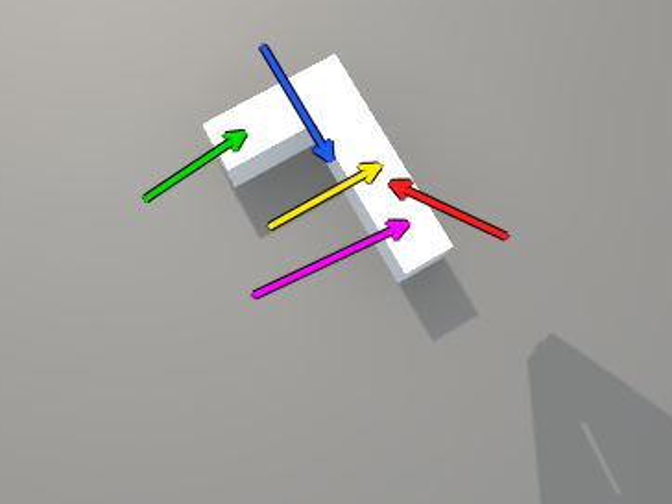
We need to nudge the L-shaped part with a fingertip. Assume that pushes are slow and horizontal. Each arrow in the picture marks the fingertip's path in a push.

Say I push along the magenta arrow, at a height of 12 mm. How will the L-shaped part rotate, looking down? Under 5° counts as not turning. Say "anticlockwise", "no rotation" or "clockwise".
anticlockwise

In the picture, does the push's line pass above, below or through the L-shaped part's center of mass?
Below it

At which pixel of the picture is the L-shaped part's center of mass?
(334, 159)

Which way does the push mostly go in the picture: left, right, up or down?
right
